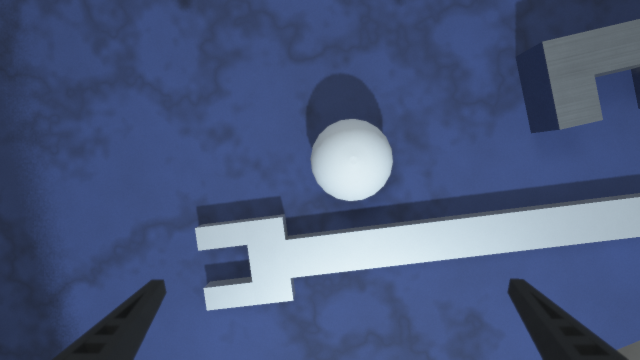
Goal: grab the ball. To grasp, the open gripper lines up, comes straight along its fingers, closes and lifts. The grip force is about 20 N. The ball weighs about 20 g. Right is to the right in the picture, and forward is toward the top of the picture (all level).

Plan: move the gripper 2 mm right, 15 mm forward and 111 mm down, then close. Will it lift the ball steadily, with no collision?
No

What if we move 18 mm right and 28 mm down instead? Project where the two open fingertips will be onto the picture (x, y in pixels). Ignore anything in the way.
(252, 260) and (527, 259)
